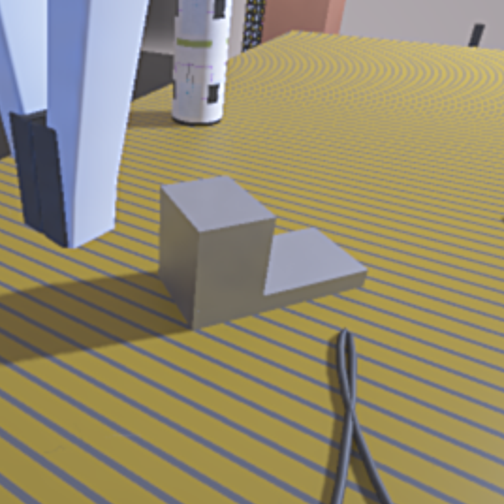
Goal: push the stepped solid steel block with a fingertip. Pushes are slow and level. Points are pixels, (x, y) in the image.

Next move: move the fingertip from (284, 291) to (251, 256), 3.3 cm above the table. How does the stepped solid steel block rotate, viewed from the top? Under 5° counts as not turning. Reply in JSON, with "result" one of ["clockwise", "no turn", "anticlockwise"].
{"result": "no turn"}
